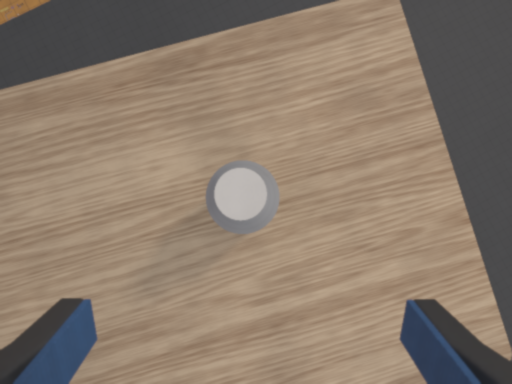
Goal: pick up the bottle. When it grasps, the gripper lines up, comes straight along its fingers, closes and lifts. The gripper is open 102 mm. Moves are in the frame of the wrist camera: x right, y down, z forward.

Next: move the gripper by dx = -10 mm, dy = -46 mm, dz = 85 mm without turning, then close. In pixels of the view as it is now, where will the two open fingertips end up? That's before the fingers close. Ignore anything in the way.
[152, 184] and [319, 186]

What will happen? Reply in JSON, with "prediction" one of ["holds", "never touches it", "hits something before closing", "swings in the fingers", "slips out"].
{"prediction": "holds"}
